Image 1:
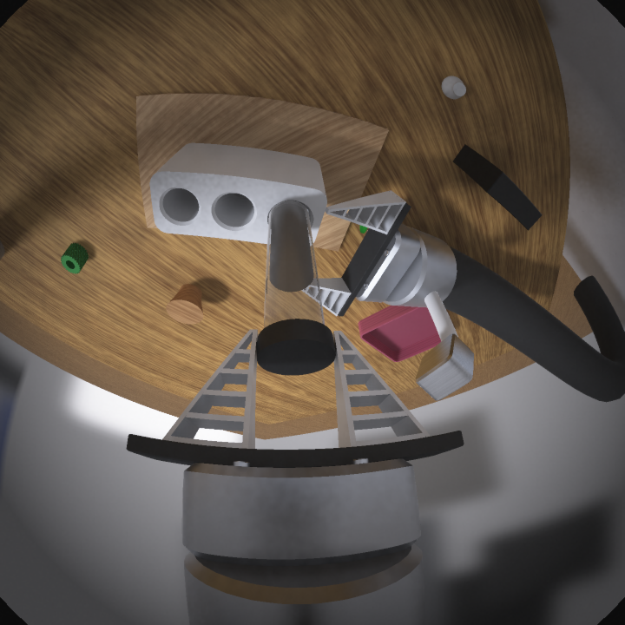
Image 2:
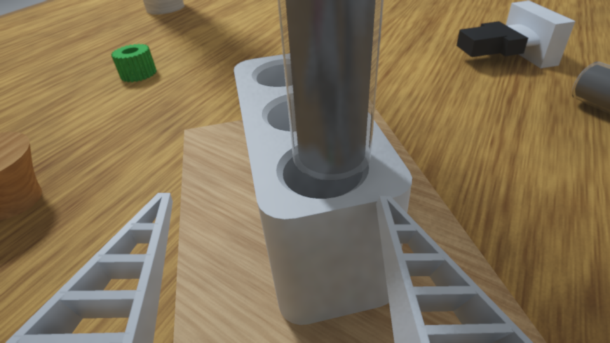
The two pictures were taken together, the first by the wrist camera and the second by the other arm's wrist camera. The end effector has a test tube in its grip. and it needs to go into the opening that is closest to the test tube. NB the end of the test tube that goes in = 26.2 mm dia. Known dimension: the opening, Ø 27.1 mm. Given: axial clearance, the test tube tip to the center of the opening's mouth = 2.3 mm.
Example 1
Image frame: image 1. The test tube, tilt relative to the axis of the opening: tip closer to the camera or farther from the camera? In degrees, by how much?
closer, 0.1°

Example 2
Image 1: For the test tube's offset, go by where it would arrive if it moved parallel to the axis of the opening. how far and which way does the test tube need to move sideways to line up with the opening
1.0 mm right

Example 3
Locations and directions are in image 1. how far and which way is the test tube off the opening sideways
1.0 mm left

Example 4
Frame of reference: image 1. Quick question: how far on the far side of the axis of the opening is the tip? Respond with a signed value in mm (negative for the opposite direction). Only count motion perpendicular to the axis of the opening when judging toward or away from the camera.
-4.0

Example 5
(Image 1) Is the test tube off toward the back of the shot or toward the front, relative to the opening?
Toward the front

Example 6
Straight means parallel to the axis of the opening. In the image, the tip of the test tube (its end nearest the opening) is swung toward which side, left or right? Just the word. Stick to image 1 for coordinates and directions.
left

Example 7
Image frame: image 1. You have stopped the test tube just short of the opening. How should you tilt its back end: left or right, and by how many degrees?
Left, 2.4°

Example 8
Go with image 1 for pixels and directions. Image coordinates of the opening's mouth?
[290, 220]

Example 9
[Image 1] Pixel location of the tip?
[288, 216]

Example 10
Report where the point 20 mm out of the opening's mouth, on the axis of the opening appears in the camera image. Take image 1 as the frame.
[289, 237]

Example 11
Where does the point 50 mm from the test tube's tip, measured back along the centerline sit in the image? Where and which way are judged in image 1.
[291, 268]

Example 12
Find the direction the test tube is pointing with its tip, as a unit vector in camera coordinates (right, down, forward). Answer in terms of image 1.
[-0.09, -0.80, 0.60]

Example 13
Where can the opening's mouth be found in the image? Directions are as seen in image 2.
[322, 166]

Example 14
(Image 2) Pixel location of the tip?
[331, 156]

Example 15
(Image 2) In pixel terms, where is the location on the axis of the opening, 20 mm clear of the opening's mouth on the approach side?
[319, 115]

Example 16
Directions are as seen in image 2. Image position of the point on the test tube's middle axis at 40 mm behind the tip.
[330, 41]

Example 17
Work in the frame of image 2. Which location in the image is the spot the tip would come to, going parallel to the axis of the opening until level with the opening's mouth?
[331, 161]

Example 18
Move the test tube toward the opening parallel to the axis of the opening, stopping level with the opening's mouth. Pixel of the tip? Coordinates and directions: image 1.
[289, 215]
